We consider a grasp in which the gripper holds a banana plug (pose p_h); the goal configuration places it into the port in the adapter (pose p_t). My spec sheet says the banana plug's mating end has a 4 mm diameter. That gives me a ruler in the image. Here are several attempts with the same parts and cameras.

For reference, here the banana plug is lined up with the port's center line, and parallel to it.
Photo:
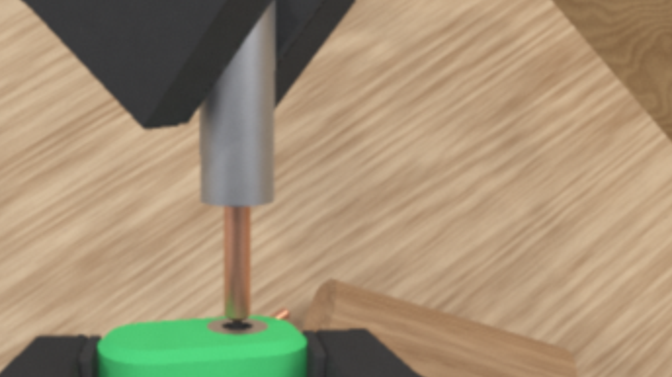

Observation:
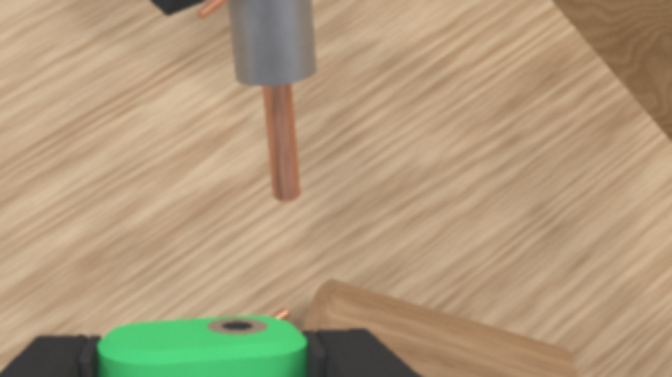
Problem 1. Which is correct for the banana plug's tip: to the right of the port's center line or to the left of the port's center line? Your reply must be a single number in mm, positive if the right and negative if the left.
7
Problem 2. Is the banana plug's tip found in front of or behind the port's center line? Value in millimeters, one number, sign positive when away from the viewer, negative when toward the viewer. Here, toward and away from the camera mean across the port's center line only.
-5
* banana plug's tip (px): [287, 198]
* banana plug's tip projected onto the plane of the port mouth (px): [285, 336]

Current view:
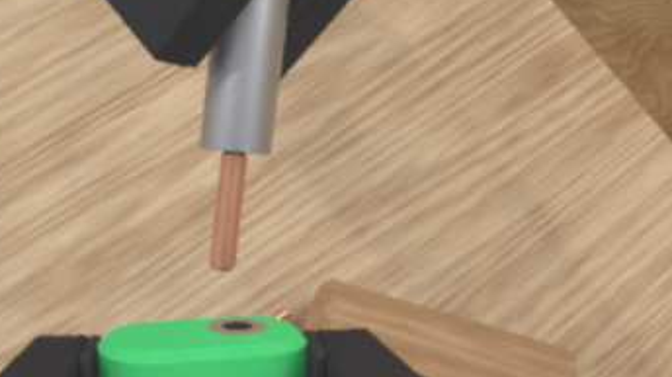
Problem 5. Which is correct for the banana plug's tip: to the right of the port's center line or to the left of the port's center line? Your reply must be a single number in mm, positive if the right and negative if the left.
-2
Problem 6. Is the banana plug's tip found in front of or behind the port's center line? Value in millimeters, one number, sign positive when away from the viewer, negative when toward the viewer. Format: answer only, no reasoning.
2
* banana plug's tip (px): [221, 270]
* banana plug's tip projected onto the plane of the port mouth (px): [222, 322]

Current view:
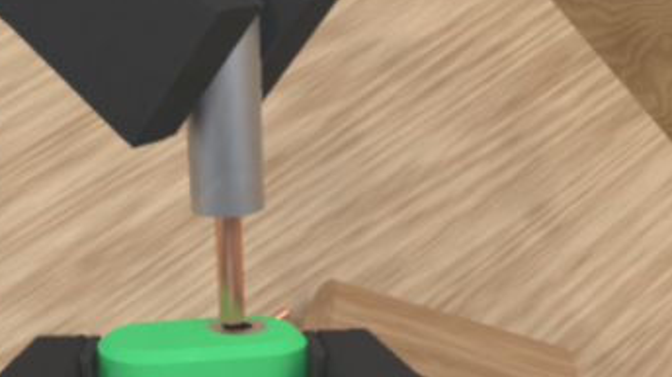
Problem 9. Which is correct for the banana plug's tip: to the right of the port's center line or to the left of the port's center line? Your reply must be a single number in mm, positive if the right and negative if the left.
-1
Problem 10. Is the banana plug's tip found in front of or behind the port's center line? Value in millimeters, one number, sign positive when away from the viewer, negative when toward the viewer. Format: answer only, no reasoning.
1
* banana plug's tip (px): [232, 322]
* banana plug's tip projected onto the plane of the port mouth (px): [232, 324]

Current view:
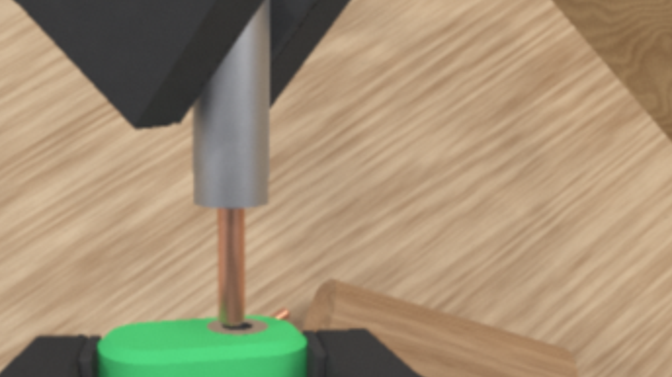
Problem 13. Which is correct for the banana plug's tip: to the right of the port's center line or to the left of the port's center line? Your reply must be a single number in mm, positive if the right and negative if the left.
-1
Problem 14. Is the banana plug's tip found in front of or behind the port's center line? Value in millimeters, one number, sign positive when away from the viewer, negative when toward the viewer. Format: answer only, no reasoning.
-3
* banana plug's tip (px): [231, 323]
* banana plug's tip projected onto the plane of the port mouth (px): [231, 332]

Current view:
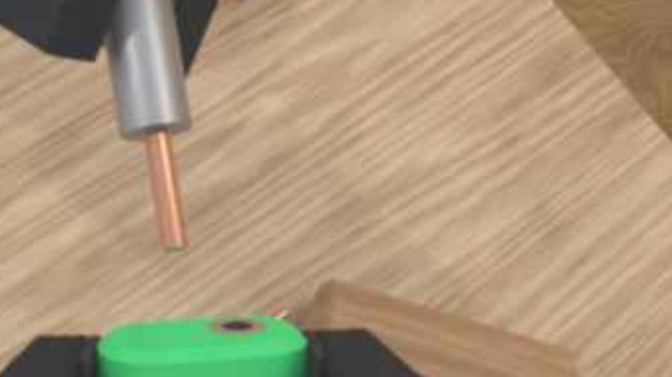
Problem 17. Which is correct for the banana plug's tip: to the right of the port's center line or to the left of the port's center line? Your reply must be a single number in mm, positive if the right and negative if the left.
-9
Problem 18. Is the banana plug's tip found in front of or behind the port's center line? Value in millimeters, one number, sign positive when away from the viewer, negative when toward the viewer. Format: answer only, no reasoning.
-3
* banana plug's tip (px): [175, 252]
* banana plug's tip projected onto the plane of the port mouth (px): [177, 331]

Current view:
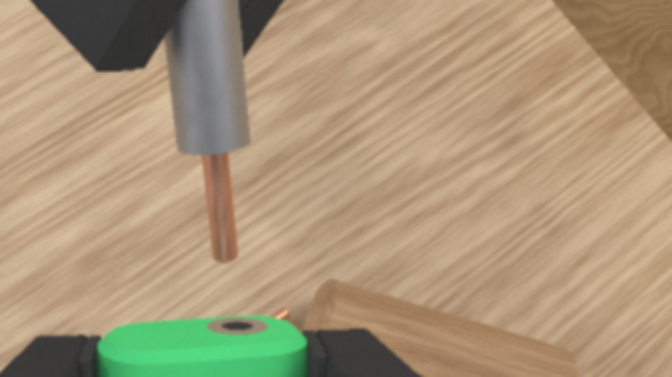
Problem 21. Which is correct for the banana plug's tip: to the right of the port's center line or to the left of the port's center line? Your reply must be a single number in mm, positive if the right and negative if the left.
-2
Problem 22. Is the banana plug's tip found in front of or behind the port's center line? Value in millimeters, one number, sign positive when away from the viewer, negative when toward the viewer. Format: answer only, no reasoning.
3
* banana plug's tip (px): [225, 260]
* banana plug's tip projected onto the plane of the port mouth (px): [226, 320]

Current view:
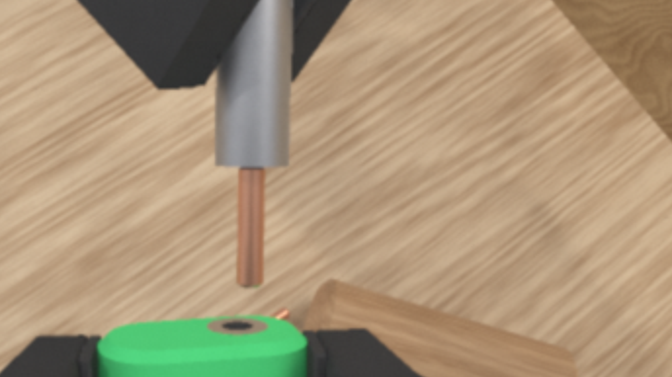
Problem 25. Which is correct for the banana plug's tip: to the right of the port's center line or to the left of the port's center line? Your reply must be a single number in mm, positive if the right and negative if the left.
2
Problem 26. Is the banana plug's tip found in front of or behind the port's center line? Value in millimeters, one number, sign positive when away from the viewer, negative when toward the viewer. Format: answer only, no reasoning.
-1
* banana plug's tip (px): [249, 286]
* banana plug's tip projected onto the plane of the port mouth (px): [249, 327]
